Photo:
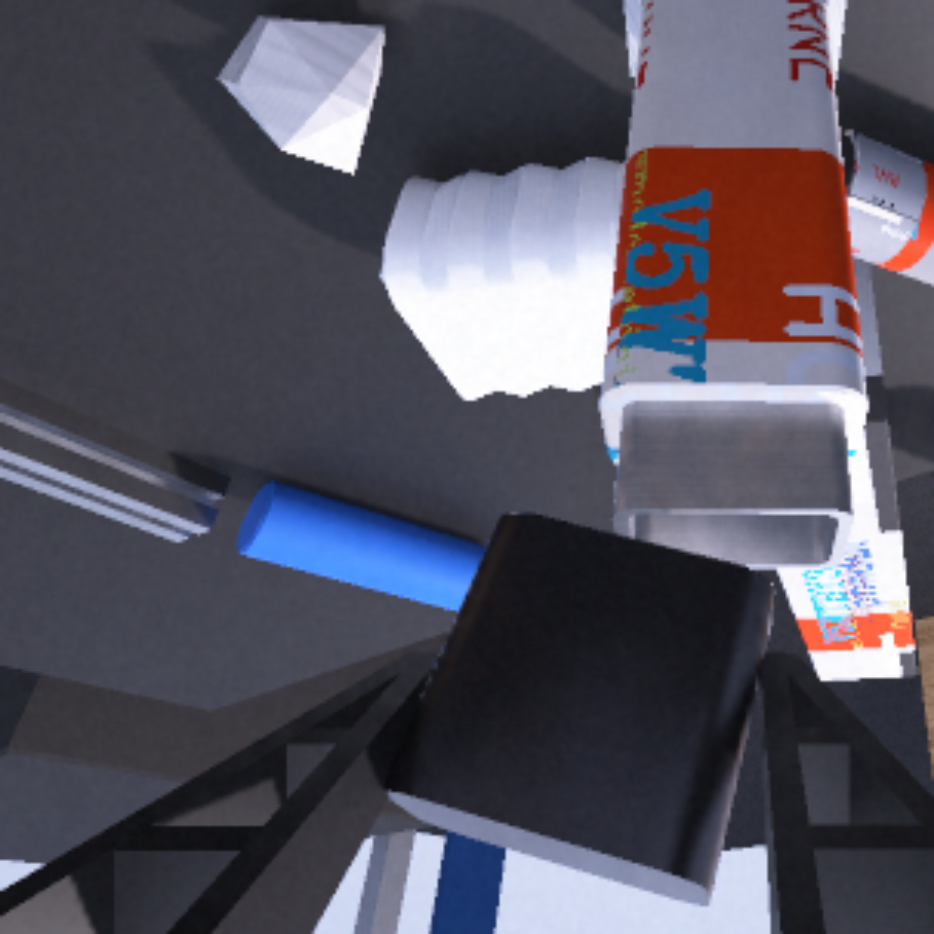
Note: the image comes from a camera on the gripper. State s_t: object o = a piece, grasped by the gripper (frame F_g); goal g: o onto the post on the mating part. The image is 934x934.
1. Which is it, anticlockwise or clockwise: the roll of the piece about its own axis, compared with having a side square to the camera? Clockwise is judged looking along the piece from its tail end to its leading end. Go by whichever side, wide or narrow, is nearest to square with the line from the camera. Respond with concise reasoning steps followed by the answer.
Across its leading end, its midline runs from (510, 542) to (773, 608)
Square to the camera, that would run from (508, 532) to (770, 616)
So it's rolled about 11° anticlockwise
=> anticlockwise
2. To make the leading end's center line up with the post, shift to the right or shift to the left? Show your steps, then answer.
Leading end at (639, 574), post at (732, 540)
Gap along the axis ≈ 3.9 mm
Pushed straight on, it lands at (641, 541)
Its miss has a component of 91.2 px to the left
Scale that way ≈ 8.52 px/mm
Offset = 91.2 / 8.52 = 10.7 mm
=> right
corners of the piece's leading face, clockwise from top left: (492, 502), (777, 572), (770, 639), (525, 576)
